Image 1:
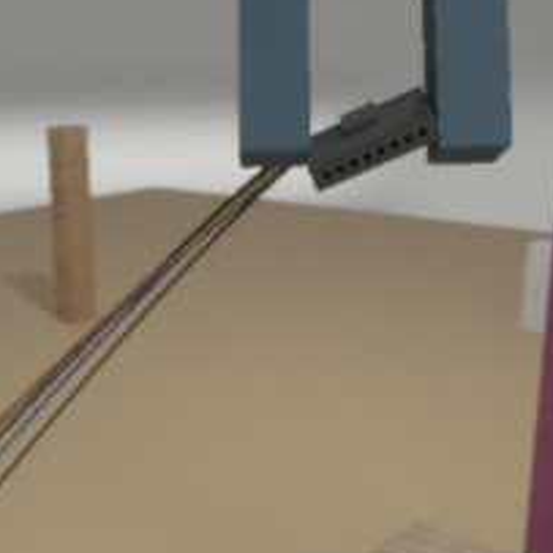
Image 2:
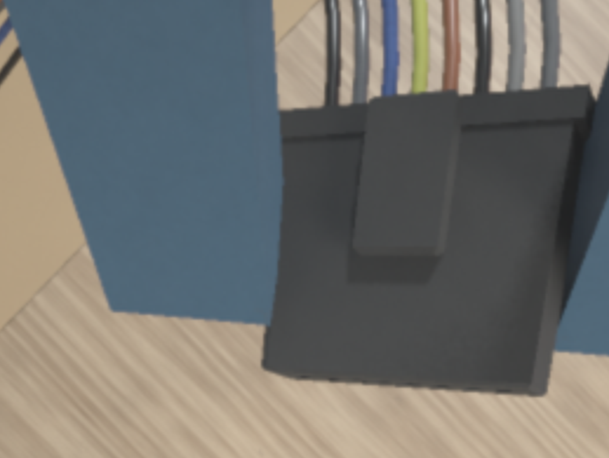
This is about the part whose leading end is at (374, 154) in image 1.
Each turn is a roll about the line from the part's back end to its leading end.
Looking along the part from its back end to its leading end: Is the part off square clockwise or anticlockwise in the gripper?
Clockwise
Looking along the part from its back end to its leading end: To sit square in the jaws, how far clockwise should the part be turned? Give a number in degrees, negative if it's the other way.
-25
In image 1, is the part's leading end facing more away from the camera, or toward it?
Toward
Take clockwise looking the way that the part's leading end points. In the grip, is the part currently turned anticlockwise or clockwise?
Clockwise
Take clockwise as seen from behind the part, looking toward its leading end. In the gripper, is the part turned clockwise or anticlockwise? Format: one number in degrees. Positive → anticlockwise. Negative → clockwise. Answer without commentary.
-25
